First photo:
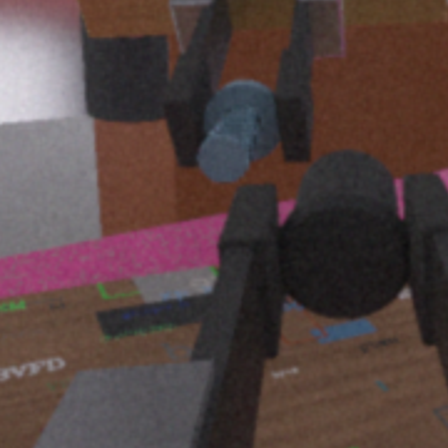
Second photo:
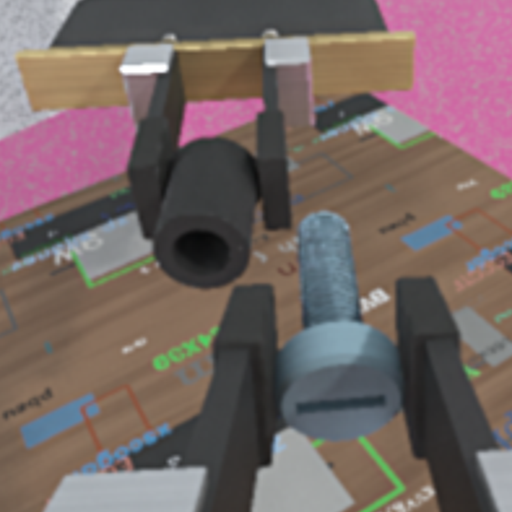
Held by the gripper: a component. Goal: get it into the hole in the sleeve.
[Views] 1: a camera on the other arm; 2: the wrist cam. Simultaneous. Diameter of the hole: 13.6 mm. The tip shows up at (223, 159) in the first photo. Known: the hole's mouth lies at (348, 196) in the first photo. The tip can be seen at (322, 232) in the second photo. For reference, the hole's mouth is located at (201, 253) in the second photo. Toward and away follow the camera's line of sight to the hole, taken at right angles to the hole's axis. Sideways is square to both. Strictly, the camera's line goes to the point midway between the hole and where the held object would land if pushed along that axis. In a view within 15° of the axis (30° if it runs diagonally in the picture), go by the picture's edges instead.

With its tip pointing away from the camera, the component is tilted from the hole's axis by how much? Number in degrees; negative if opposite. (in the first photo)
-3

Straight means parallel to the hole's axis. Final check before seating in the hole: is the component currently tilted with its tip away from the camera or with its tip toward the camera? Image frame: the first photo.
It is tilted with its tip 3° toward the camera.
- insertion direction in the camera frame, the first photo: [0.03, 0.36, -0.93]
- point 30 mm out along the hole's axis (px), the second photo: (184, 340)
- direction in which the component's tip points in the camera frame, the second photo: [-0.11, -0.65, 0.75]
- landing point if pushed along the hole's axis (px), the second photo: (322, 217)
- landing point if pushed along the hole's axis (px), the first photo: (218, 167)
